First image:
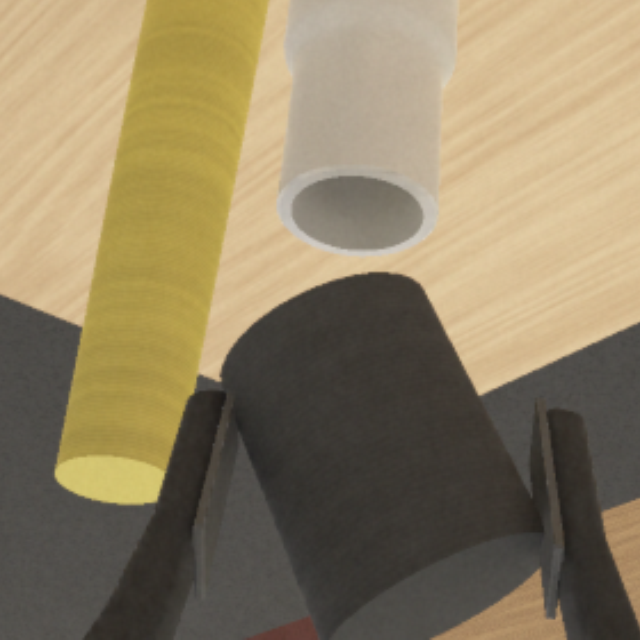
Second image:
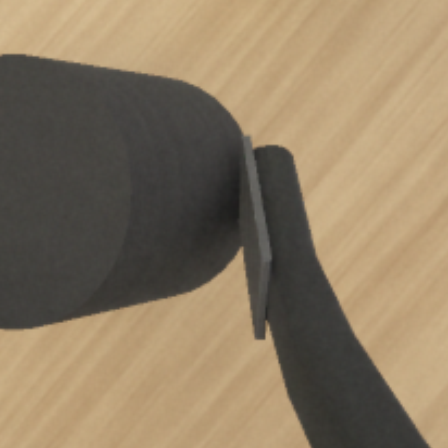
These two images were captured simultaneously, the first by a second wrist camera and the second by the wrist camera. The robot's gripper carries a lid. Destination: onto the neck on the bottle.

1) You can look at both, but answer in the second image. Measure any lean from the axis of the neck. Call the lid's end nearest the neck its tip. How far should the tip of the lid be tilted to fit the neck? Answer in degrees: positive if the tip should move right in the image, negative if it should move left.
-26°
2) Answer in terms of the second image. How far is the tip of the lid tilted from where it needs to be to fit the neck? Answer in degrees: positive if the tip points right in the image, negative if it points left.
+26°
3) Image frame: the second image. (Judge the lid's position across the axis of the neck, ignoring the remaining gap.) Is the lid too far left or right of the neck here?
right
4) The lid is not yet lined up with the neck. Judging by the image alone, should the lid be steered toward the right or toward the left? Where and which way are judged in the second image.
Toward the left
